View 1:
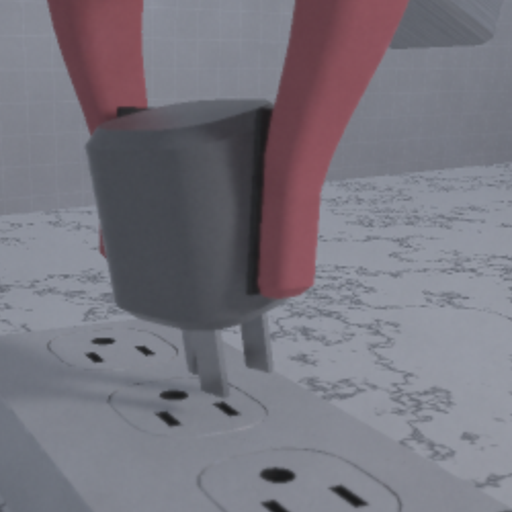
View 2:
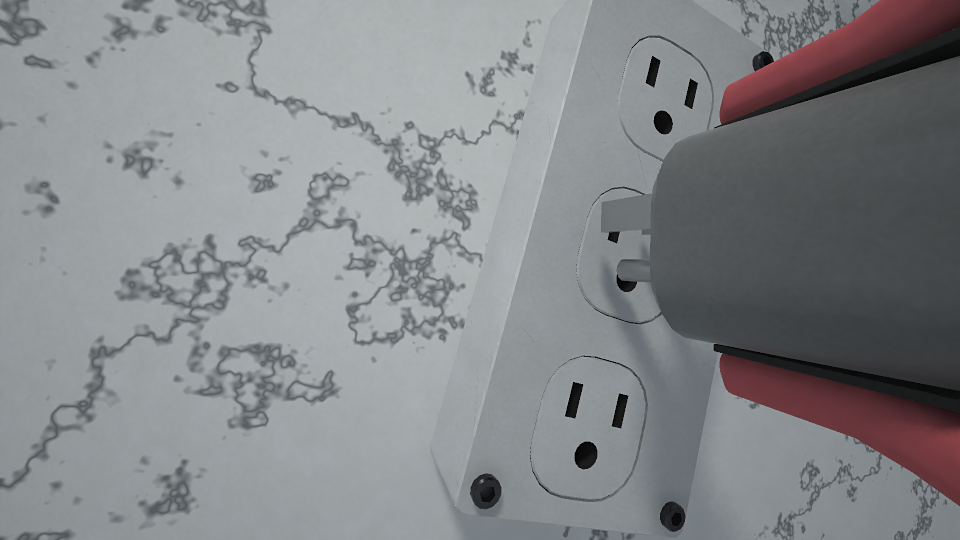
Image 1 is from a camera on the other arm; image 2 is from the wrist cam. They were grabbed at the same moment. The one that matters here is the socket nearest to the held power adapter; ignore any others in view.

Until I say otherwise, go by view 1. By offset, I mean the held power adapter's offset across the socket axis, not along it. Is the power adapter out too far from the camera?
Yes
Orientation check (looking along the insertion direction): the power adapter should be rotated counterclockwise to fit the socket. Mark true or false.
False
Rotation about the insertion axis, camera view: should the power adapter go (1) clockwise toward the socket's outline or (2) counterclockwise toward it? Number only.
1
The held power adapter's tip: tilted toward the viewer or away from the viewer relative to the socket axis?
away
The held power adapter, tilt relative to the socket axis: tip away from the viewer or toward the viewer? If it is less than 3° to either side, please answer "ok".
away
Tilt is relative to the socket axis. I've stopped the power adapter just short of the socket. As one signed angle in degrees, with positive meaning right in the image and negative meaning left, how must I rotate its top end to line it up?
9°
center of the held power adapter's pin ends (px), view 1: (219, 376)
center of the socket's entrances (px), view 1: (186, 404)
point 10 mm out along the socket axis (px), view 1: (187, 357)
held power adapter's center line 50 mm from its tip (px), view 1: (183, 122)
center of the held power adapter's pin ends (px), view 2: (623, 242)
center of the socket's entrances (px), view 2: (632, 255)
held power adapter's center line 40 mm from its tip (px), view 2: (890, 231)
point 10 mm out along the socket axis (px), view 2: (666, 252)
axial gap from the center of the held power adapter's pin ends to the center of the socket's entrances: 5.0 mm
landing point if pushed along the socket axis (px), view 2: (607, 244)
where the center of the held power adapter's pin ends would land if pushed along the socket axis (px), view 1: (219, 400)
